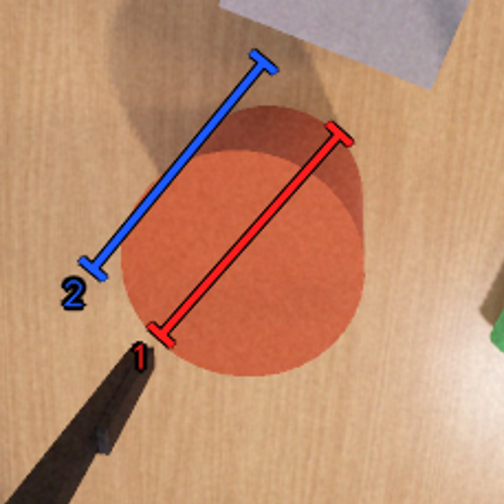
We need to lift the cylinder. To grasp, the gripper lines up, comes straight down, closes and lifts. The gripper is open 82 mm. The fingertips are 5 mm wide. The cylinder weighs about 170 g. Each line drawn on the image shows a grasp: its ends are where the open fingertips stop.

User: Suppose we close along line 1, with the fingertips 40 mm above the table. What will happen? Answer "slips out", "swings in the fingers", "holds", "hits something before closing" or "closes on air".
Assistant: holds
